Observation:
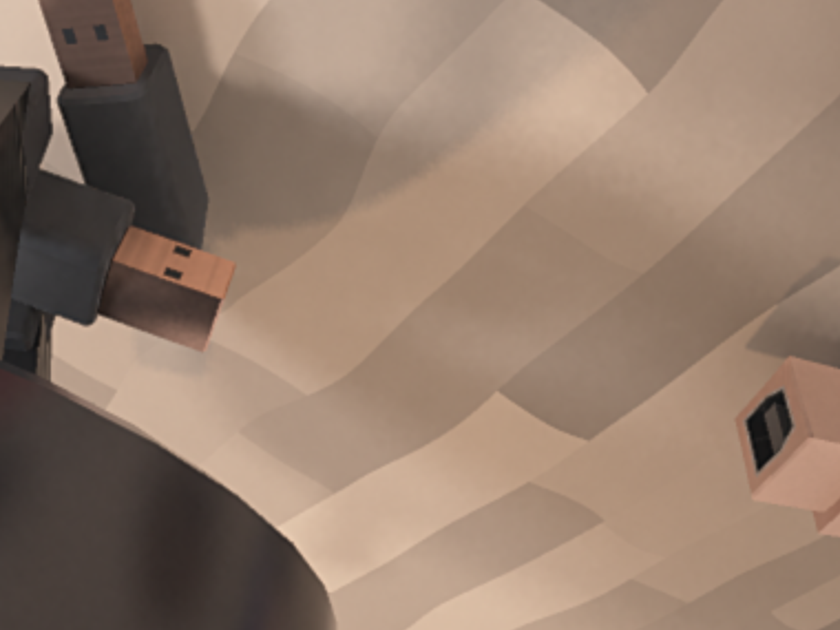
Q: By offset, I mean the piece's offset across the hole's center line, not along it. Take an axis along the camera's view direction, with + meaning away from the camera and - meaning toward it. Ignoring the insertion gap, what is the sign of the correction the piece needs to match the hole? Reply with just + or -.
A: +
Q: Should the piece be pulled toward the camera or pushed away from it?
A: pushed
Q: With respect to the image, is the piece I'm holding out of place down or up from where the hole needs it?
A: down
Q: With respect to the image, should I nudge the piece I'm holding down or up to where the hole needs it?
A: up
